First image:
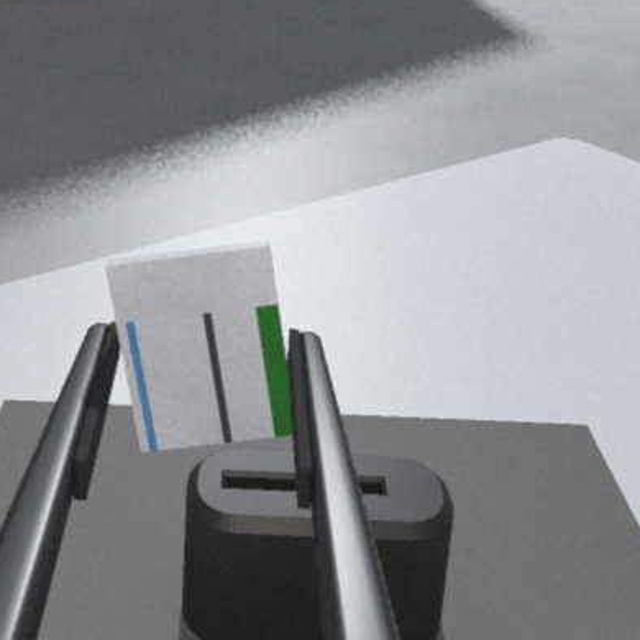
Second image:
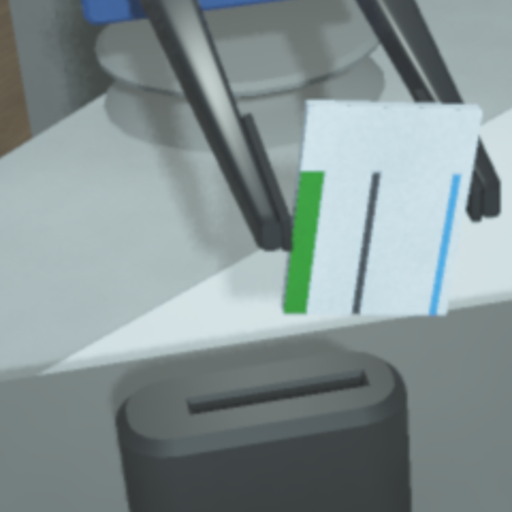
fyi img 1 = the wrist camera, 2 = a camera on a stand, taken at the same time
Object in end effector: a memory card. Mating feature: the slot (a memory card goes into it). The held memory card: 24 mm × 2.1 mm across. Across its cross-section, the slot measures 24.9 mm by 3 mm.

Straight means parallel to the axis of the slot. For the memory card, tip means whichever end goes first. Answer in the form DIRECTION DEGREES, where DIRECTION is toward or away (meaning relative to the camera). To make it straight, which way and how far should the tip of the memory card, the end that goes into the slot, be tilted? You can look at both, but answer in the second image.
away 2
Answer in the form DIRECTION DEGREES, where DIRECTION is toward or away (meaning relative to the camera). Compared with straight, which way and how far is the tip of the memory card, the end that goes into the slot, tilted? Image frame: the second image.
toward 2
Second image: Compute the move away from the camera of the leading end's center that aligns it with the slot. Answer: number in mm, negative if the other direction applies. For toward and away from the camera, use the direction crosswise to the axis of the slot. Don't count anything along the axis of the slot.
-5.0
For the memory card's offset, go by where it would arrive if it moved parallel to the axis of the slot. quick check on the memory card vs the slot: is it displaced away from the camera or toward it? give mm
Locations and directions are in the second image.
away from the camera, 5.0 mm
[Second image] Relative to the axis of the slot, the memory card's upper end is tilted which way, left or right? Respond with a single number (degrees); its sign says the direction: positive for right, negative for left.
10
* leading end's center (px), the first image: (219, 440)
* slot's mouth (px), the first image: (303, 482)
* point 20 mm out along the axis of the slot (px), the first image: (312, 372)
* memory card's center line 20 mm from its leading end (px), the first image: (199, 325)
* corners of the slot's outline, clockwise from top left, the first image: (225, 472), (380, 479), (383, 492), (225, 485)
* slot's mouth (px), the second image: (277, 391)
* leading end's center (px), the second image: (363, 311)
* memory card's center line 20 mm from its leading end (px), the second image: (382, 185)
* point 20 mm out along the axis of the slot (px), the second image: (267, 272)
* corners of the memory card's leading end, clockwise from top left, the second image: (280, 307), (441, 308), (445, 315), (283, 315)
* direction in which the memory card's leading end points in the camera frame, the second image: [-0.11, 0.86, 0.49]
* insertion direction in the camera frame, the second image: [0.07, 0.85, 0.52]
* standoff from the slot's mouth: 9.3 mm
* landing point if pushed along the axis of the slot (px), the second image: (366, 365)
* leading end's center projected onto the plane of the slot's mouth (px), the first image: (216, 491)
